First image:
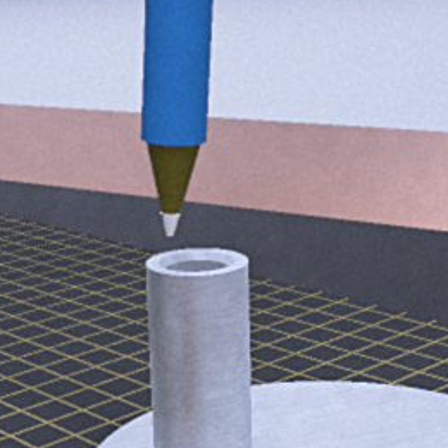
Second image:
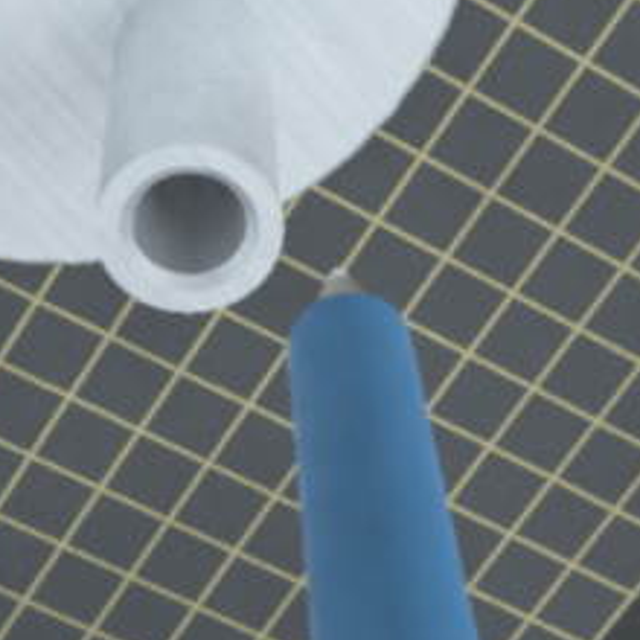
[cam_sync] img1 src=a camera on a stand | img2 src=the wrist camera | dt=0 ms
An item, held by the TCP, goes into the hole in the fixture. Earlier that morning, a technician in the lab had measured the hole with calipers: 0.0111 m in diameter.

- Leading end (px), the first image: (169, 235)
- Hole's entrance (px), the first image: (196, 261)
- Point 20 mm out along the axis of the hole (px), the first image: (193, 149)
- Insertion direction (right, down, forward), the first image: [0.05, 0.96, 0.26]
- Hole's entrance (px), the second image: (189, 229)
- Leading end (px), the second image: (338, 273)
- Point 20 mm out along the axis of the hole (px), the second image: (187, 335)
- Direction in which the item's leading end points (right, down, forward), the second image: [-0.07, -0.33, 0.94]
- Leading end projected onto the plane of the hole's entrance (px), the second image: (332, 232)
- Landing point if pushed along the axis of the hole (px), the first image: (171, 283)

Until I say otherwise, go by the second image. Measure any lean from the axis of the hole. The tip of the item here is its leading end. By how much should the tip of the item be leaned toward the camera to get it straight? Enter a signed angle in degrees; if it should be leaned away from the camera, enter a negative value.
4°

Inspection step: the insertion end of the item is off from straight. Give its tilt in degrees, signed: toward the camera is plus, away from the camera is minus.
-4°

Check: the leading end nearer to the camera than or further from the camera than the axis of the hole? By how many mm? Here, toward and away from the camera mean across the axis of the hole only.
Further, 1.3 mm
